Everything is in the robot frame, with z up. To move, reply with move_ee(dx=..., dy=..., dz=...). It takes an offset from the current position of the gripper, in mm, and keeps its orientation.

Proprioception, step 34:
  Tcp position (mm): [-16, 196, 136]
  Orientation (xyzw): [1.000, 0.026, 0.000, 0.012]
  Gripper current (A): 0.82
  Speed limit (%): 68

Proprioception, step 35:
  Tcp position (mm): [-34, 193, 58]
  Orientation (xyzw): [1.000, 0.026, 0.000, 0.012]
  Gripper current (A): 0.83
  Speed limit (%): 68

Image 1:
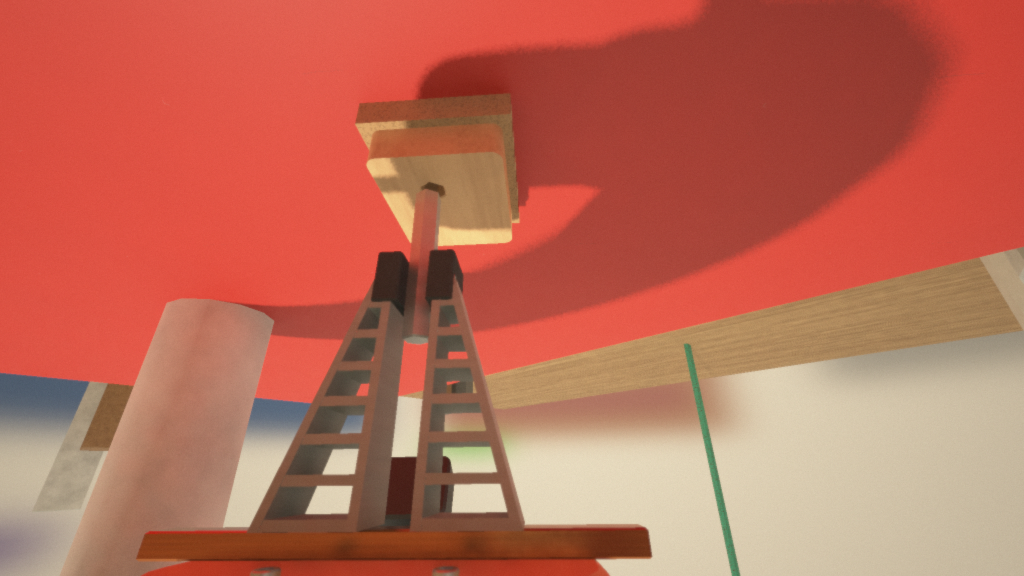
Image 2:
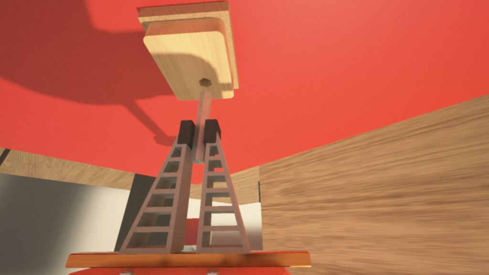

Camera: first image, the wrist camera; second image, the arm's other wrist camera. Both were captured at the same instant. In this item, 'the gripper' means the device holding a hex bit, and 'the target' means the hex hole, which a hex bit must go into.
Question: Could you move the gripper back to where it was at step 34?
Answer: move_ee(dx=18, dy=3, dz=78)
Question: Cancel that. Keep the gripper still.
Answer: move_ee(dx=0, dy=0, dz=0)
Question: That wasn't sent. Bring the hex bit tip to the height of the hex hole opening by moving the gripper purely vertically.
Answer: move_ee(dx=0, dy=0, dz=-6)
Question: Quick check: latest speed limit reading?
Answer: 68%
